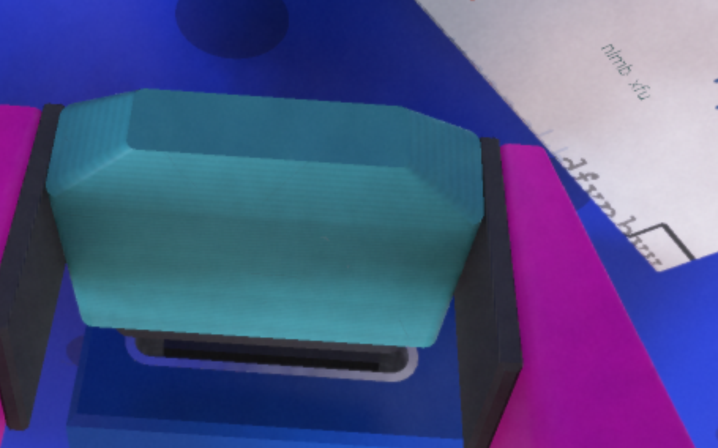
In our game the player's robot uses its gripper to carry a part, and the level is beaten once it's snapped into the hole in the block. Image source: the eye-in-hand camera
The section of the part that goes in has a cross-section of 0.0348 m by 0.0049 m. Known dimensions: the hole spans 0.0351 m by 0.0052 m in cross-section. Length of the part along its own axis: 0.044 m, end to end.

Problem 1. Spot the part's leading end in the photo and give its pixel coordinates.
(260, 326)

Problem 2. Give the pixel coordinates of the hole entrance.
(272, 346)

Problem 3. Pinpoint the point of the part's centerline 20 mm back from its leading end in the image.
(264, 250)

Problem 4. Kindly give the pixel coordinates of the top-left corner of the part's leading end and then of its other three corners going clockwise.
(119, 297), (403, 316), (403, 355), (113, 336)

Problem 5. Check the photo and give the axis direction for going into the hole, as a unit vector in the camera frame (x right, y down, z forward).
[-0.08, 0.70, 0.71]

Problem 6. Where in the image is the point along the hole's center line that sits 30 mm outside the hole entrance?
(286, 202)

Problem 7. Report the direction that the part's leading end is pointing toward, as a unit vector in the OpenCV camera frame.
[-0.06, 0.58, 0.81]

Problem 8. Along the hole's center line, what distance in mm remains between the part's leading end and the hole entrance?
10 mm

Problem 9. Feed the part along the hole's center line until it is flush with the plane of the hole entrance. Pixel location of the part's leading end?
(256, 371)

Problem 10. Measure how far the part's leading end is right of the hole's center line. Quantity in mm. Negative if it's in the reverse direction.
-2

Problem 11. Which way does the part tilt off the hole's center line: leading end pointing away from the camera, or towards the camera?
away

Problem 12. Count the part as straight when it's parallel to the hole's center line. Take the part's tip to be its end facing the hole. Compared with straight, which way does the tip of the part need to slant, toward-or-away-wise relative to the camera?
Toward the camera

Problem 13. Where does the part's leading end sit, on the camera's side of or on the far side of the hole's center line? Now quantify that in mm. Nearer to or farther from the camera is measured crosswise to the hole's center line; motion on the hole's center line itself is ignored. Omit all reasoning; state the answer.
4 mm to the camera's side

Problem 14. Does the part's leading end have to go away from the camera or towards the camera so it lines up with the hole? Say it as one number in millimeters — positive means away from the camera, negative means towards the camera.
4
